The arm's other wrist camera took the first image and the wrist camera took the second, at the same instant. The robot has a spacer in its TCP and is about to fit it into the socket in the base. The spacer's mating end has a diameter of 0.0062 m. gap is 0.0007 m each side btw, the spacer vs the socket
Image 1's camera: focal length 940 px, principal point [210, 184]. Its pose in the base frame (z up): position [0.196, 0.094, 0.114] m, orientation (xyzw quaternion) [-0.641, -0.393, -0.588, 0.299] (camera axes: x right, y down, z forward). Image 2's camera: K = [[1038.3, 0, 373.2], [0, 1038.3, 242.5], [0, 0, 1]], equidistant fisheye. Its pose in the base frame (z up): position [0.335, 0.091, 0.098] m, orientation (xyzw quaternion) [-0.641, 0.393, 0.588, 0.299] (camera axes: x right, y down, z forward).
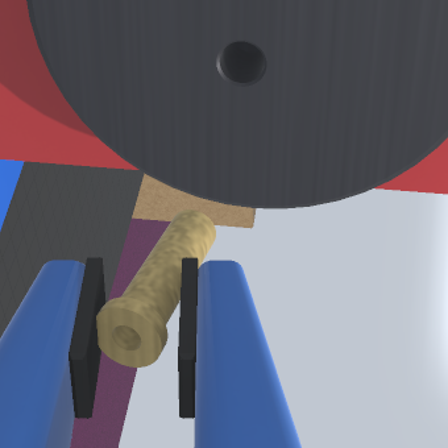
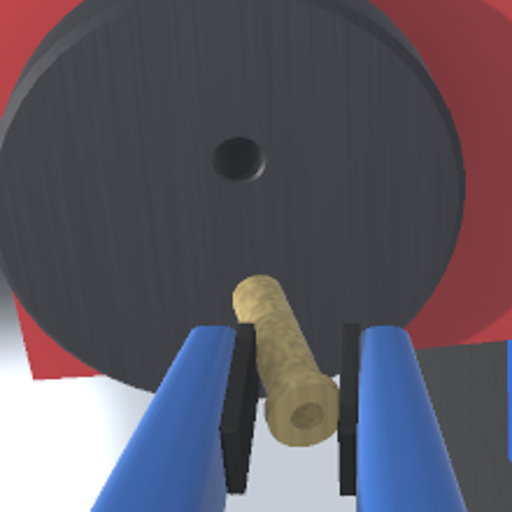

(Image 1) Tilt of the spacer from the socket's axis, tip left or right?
right
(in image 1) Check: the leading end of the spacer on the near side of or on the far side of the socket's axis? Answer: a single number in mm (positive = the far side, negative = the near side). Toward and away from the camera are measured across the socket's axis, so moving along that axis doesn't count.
4
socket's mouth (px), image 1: [241, 63]
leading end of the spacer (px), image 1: [193, 229]
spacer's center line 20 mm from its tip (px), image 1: [136, 322]
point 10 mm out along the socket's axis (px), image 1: [233, 88]
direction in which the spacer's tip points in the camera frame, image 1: [0.31, -0.49, 0.81]
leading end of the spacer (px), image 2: [257, 297]
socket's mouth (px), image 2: [239, 160]
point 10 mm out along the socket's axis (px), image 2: [241, 190]
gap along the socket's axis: 45 mm
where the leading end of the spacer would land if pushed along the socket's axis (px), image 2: [241, 137]
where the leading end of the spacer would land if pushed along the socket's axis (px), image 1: [237, 85]
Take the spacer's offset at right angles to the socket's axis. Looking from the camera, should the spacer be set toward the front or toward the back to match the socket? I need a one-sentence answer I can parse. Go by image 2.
It should be set toward the back.
